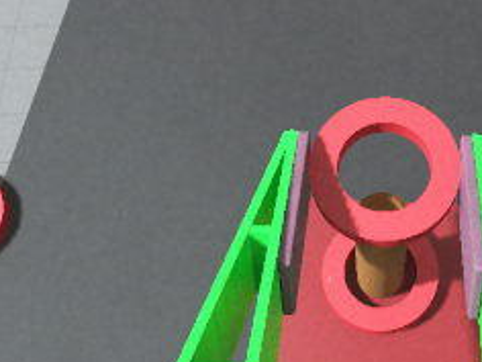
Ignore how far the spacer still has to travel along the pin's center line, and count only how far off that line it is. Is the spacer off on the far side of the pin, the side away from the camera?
Yes

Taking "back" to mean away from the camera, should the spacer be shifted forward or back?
forward
